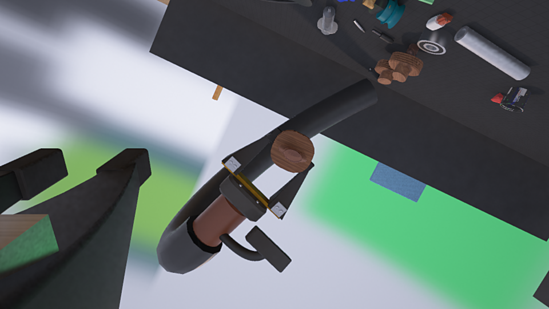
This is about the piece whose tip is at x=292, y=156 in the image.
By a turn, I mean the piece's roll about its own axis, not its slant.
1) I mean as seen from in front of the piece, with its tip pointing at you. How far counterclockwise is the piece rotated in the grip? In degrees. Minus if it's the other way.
19.4
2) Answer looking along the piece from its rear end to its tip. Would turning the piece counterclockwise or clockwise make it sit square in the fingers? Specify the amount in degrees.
Counterclockwise, 19.4°
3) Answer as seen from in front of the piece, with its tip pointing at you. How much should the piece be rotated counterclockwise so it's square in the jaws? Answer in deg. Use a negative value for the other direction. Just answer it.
-19.4
